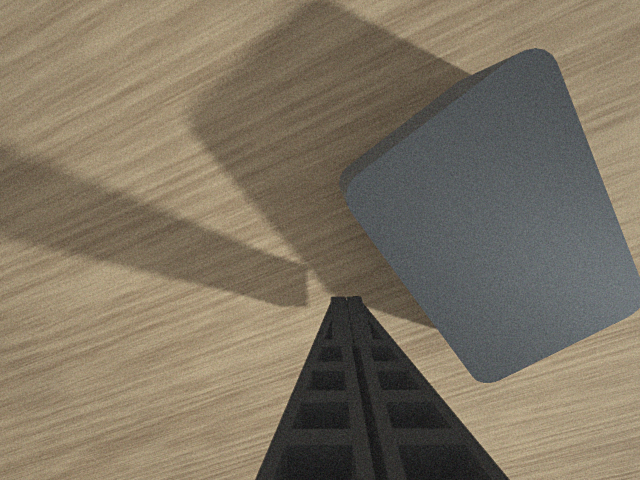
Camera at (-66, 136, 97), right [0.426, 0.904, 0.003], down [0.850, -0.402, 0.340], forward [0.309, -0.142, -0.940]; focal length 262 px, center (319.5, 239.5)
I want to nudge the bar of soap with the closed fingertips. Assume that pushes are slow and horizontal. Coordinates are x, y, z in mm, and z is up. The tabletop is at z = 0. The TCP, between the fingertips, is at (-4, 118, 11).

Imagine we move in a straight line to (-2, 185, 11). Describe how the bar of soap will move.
It slides, and turns counterclockwise by about 35° (seen from above).
